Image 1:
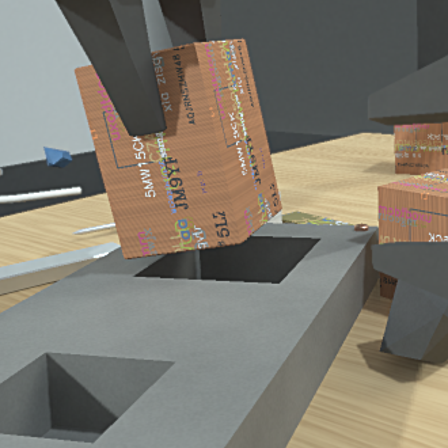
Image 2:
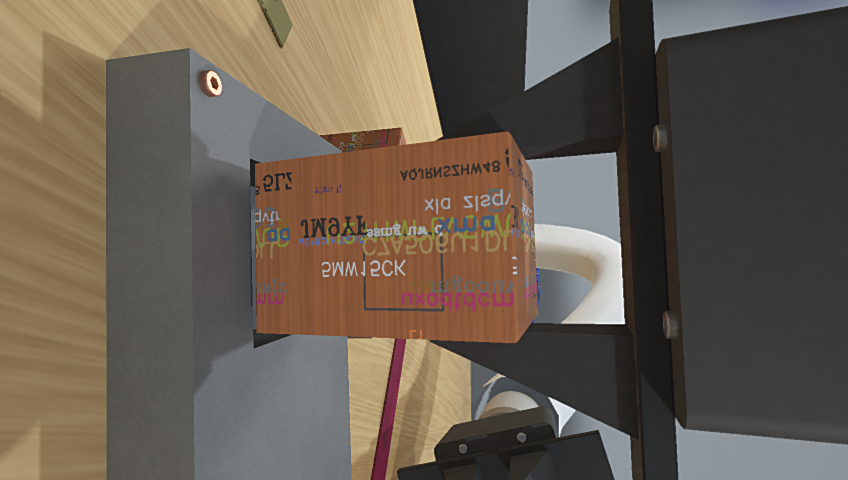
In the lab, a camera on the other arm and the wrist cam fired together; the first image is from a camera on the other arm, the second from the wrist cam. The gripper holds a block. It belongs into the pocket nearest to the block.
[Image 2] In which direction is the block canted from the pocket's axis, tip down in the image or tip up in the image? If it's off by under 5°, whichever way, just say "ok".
ok
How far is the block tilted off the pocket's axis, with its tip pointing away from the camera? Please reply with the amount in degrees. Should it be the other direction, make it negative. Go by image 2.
+10
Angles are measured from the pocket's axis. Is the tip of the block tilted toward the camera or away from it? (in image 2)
away
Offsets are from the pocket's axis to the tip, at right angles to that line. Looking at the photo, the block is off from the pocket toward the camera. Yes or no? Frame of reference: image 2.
Yes
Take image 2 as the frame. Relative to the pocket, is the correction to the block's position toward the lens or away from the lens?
Away from the lens
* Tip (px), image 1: (208, 233)
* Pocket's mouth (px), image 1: (234, 256)
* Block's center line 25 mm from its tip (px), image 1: (191, 162)
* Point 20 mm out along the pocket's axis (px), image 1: (230, 198)
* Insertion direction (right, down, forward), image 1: [0.02, 0.98, 0.20]
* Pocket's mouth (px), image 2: (296, 253)
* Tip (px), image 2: (305, 249)
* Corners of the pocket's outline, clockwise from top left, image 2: (249, 158), (325, 188), (329, 321), (253, 348)
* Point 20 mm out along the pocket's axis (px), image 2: (358, 250)
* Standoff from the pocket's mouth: 7.3 mm
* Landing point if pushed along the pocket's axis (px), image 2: (281, 250)
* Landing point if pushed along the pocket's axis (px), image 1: (209, 254)
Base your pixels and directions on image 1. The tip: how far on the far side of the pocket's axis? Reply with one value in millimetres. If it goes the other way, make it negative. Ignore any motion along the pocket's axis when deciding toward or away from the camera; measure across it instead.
+4.5
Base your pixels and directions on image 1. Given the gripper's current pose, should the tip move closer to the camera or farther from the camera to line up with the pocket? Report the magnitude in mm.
4.5 mm closer
